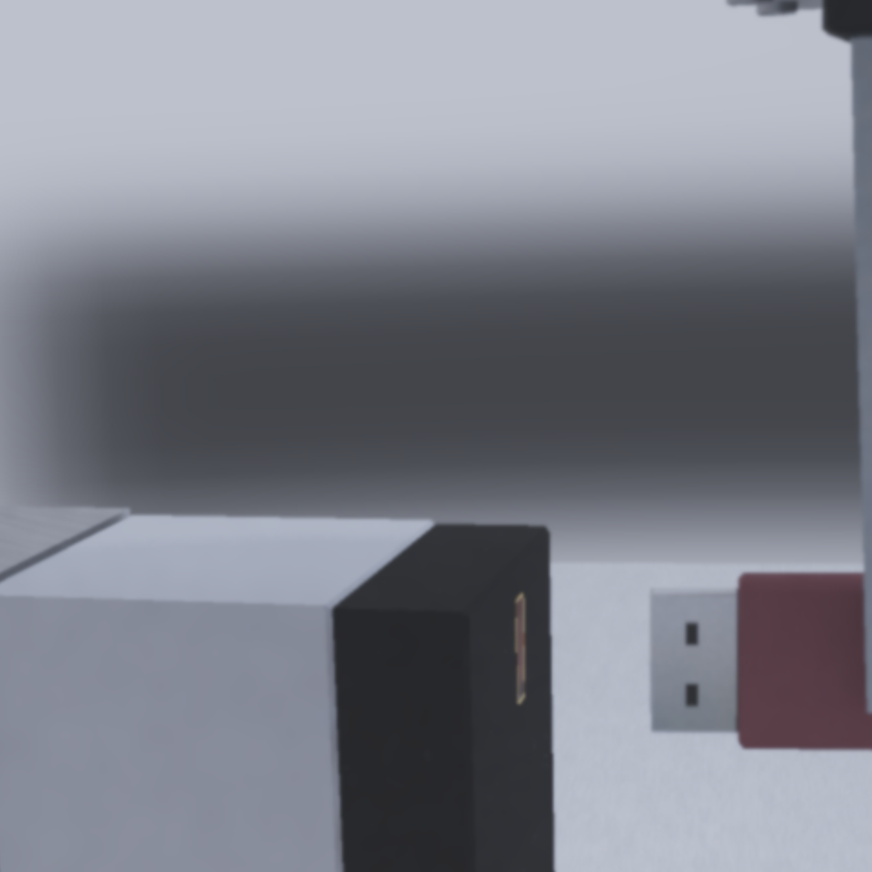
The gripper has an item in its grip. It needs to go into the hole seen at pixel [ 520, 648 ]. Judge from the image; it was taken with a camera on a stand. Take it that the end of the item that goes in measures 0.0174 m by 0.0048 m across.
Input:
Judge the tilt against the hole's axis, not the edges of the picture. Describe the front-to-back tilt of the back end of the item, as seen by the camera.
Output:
Leaning away from the camera

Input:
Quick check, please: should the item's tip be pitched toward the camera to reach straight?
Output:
No

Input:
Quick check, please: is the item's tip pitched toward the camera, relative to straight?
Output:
Yes

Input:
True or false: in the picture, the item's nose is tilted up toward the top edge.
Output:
False

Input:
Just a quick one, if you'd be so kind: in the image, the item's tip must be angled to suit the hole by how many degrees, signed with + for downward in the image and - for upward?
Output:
-2°

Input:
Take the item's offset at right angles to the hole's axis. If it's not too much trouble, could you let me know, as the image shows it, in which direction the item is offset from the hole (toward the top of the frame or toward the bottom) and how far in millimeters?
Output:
Toward the bottom of the frame, 1.0 mm

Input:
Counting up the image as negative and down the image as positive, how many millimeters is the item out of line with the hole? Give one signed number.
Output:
+1.0 mm

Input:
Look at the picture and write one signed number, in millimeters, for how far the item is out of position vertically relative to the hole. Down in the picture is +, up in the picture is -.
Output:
+1.0 mm

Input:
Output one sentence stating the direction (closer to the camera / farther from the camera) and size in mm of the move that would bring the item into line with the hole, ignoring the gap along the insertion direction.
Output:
Move it 97.7 mm farther from the camera.
